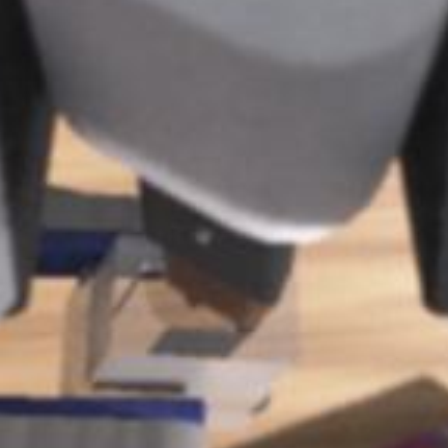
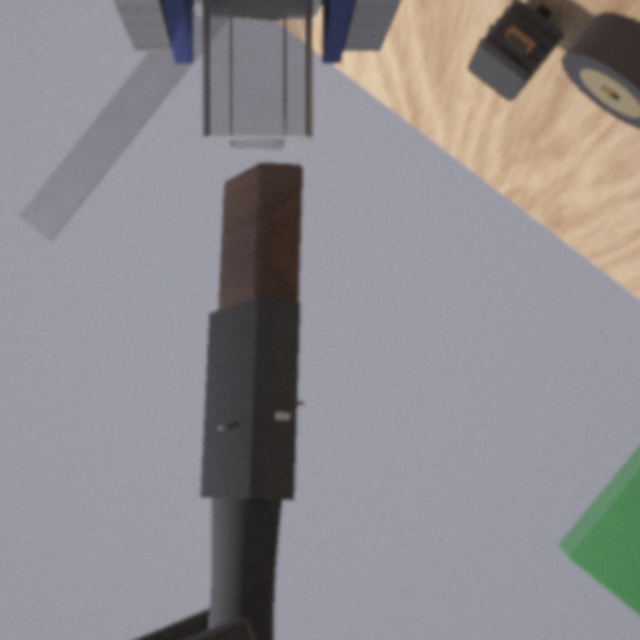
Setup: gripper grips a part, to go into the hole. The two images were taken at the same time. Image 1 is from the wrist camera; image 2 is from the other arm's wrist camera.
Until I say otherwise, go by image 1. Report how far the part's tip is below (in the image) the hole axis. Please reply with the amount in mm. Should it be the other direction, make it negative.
-0.1
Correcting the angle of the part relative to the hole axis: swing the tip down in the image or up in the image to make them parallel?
down
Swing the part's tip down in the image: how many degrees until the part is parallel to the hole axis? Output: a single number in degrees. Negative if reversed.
+2
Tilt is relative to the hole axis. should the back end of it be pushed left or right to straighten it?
right
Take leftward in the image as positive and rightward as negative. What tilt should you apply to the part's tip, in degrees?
14°
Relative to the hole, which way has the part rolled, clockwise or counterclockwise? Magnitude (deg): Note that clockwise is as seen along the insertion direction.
clockwise, 28°
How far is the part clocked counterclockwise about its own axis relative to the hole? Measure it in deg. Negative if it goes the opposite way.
-28
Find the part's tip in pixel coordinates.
(215, 287)
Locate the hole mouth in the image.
(207, 298)
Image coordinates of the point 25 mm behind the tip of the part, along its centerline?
(217, 212)
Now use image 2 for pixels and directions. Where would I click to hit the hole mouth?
(257, 144)
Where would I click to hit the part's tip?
(258, 175)
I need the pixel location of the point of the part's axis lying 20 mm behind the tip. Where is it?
(251, 355)
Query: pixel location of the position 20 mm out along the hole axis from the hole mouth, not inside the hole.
(257, 325)
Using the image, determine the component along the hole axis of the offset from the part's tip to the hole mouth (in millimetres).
3.4 mm
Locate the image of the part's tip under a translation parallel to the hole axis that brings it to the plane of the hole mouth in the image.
(258, 144)
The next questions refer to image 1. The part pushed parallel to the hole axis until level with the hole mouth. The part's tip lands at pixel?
(207, 297)
